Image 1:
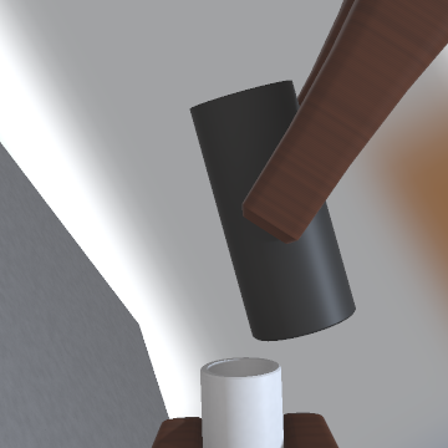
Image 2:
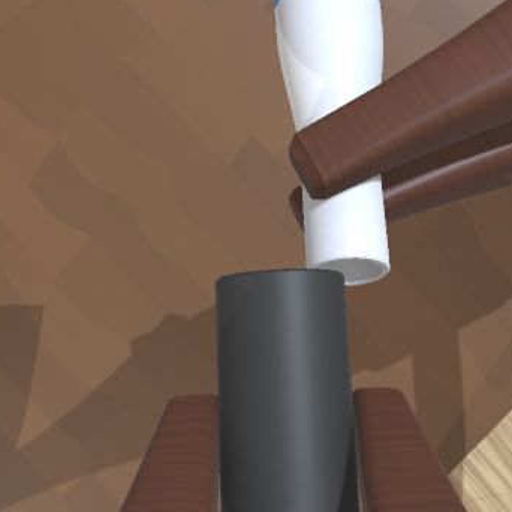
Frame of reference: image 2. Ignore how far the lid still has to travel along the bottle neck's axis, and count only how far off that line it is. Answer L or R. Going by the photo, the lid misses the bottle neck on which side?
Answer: L
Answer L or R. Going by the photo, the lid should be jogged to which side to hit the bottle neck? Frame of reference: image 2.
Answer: R
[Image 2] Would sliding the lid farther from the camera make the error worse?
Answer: No
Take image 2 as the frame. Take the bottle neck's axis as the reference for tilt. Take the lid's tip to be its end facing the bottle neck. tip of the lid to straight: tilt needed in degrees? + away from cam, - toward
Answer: +13°
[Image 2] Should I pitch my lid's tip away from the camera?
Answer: Yes.
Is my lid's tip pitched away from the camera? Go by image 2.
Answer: No.
